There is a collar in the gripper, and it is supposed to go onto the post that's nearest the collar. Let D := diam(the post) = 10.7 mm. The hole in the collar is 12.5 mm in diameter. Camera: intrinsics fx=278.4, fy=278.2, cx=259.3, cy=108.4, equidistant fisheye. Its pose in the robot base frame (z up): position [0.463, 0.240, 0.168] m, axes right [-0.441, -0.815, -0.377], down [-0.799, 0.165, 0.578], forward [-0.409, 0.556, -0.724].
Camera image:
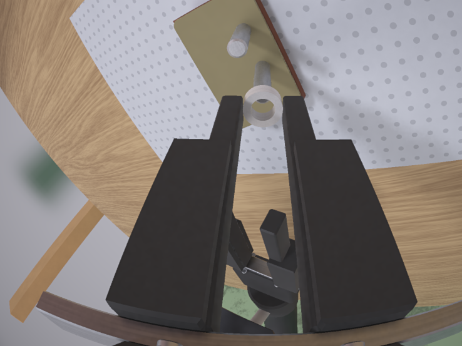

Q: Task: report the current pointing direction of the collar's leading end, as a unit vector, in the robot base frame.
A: [0.00, 0.43, -0.90]

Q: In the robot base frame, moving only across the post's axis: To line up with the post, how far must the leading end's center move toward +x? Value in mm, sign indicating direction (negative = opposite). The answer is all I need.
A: +1.5

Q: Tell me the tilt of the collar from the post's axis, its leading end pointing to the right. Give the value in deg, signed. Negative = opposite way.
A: -1

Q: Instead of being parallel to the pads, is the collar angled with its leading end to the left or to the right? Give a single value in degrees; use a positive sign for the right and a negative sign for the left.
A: -1

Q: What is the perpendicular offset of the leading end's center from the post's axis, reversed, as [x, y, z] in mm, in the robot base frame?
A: [1.5, -0.5, -0.2]

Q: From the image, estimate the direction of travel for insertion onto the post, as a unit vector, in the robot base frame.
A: [0.00, 0.41, -0.91]

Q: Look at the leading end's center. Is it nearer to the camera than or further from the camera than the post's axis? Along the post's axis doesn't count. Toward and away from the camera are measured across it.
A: further

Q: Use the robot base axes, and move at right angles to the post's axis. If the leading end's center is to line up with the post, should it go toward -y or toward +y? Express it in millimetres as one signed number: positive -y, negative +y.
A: +0.5
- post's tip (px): (262, 95)
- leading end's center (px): (262, 102)
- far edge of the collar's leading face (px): (262, 119)
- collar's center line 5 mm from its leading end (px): (262, 106)
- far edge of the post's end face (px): (262, 102)
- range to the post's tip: 15.2 cm
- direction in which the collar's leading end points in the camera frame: [-0.01, -0.45, 0.89]
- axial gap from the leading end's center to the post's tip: 4.9 mm
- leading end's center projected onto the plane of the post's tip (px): (262, 98)
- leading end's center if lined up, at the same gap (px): (262, 99)
